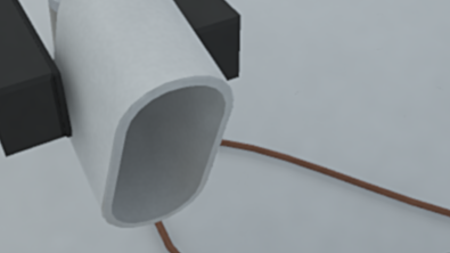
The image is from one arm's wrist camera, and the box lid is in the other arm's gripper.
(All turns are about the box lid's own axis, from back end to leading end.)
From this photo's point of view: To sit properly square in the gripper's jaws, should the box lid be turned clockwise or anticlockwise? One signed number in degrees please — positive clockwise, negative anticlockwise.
-10

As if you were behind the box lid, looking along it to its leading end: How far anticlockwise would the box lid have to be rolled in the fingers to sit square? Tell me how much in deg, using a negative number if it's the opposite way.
-10

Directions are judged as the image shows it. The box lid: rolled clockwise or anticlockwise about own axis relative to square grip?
clockwise

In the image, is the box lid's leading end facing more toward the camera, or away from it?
toward
